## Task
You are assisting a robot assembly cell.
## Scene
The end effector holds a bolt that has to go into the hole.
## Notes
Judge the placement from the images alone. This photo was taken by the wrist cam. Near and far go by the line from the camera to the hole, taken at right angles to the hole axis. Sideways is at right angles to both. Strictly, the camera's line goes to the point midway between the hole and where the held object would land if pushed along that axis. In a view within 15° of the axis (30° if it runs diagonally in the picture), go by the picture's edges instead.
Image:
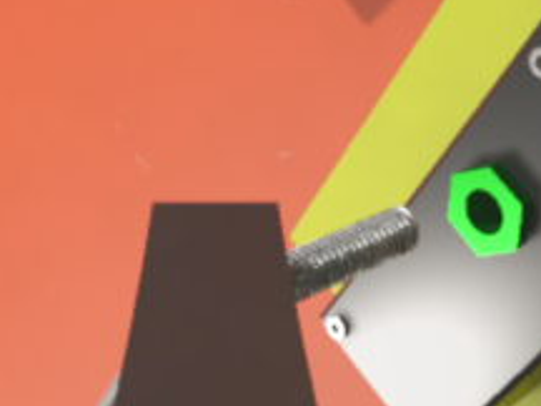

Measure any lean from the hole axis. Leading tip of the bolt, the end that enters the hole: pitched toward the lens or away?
Toward the lens
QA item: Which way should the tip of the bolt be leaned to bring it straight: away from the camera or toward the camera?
The tip should be leaned 4° away from the camera.
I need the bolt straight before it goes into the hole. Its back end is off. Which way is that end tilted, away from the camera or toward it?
Away from the camera.
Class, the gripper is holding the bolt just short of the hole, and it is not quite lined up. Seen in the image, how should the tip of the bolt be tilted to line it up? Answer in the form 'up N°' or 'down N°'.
up 3°
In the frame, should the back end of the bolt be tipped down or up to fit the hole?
down
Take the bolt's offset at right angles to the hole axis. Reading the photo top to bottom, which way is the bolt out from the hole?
Toward the top
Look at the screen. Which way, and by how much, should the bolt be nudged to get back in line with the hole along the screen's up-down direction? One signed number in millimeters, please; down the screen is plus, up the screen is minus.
+3.9 mm
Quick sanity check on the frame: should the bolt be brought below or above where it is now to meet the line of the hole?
Below
